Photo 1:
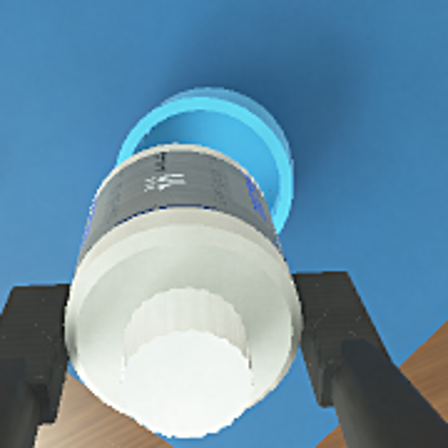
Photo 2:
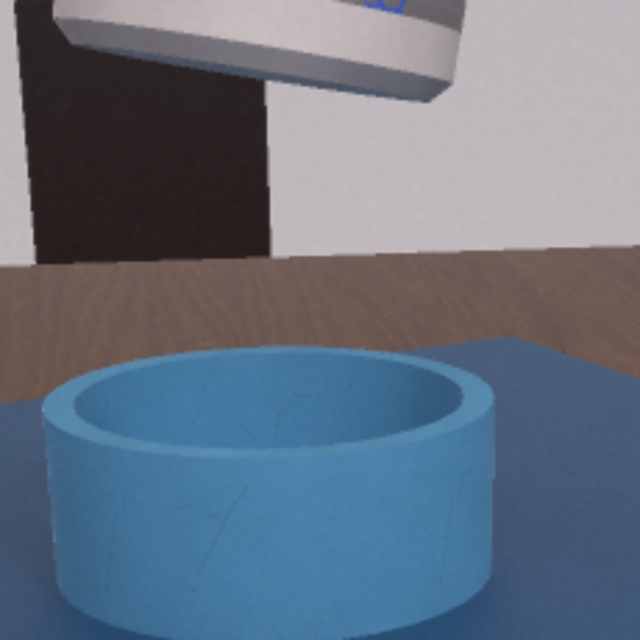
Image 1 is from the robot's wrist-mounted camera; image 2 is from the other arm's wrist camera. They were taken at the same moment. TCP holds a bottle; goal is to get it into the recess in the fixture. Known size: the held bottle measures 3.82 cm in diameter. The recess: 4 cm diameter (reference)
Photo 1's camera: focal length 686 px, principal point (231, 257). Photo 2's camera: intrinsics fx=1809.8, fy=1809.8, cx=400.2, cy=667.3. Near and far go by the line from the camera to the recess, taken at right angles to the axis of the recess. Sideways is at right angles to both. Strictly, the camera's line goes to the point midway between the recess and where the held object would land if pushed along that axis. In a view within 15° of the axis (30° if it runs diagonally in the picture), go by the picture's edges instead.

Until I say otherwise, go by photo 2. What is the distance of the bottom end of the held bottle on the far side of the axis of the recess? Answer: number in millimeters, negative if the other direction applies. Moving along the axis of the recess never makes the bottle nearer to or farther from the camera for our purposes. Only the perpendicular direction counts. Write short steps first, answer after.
Photo 2: leading end at (252, 74), recess at (269, 396)
Photo 1: leading end at (180, 226), recess at (202, 188)
Let g be the gap along the axis, d the offset away from photo 2's camera, and s the offset to the right in photo 2
s ≈ -0.5 mm
In photo 2 it looks 30.5 mm out along the axis: 0.97 g + 0.24 d = 30.5
In photo 1 it looks 9.5 mm out along the axis: 0.29 g - 0.75 d + 0.59 s = 9.5
Solving: g = 31.6 mm, d = -0.8 mm
Final answer: -0.8

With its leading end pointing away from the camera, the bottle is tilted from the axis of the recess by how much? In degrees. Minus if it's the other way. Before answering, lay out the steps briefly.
If it were straight, the bottle would be seen about 86° from end-on
It's seen about 91° from end-on
Its back end leans 91 - 86 = 5° away from the camera, so its leading end points toward the camera
Final answer: -5

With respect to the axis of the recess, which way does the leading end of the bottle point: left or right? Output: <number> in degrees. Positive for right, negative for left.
-10
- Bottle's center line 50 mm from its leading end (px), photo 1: (186, 363)
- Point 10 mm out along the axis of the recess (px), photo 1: (198, 198)
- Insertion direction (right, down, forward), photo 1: [0.08, -0.36, 0.93]
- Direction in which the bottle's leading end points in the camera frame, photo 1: [-0.08, -0.45, 0.89]
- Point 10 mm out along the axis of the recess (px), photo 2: (266, 298)
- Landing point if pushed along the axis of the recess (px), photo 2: (264, 398)
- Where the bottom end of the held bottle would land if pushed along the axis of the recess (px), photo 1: (198, 187)
